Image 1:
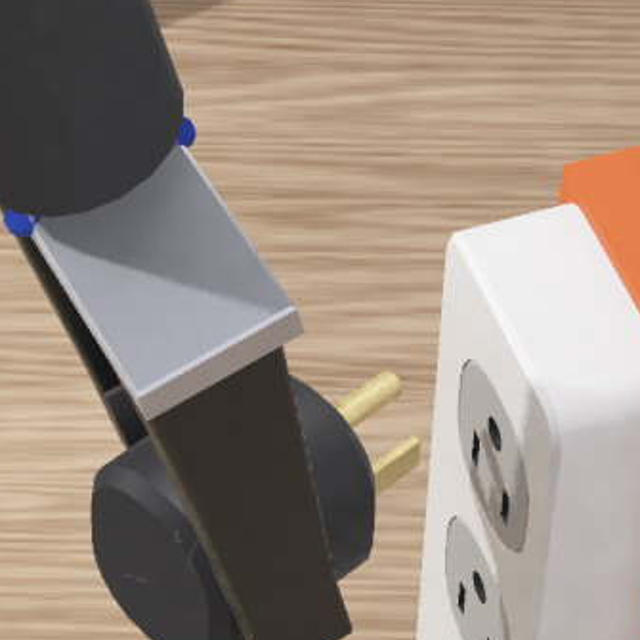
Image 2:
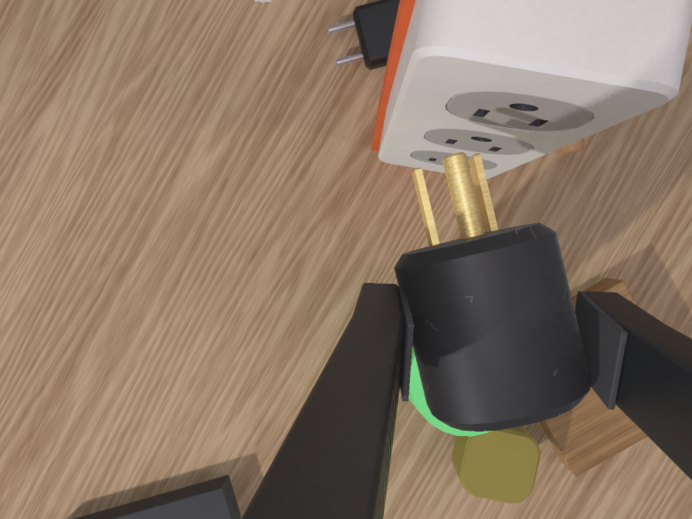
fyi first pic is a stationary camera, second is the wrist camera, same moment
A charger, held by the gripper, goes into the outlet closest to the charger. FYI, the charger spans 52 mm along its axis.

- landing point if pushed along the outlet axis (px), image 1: (464, 387)
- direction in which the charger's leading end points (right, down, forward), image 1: [0.75, -0.51, 0.43]
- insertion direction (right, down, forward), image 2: [0.17, -0.98, -0.04]
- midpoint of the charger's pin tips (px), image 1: (392, 406)
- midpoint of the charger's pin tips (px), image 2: (448, 159)
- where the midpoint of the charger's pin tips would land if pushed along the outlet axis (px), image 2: (459, 99)
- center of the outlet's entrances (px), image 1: (492, 457)
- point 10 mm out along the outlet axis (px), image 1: (433, 473)
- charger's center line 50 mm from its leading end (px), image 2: (503, 392)
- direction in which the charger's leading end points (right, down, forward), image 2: [-0.23, -0.97, -0.02]
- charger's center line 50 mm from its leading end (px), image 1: (158, 569)
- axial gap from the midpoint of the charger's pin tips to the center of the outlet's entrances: 12.4 mm
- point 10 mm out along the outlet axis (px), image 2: (507, 160)
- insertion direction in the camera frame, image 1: [0.95, -0.25, 0.19]
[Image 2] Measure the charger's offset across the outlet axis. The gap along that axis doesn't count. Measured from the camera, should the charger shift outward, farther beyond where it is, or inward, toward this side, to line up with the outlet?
Outward
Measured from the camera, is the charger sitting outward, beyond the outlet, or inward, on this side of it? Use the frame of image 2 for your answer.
Inward
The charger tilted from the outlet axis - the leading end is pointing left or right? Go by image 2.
left
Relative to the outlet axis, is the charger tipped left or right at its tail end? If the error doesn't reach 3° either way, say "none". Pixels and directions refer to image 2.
right
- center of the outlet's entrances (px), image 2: (515, 113)
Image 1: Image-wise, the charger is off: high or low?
High
